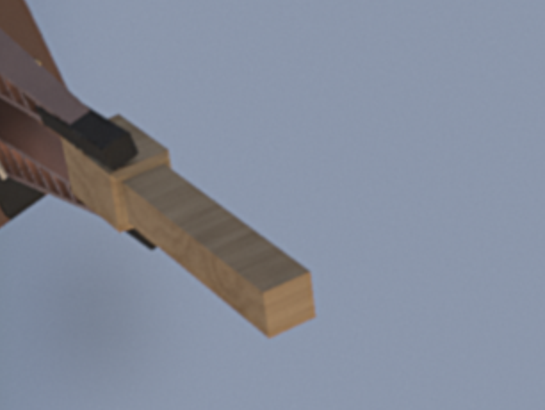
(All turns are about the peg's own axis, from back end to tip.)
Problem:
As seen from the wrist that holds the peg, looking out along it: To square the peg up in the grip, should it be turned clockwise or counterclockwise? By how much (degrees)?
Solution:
Clockwise, 13°
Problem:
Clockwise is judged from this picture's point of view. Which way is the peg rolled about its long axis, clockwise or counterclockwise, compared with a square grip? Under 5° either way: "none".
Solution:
Clockwise
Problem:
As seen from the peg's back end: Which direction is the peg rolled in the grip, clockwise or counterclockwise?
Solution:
Counterclockwise
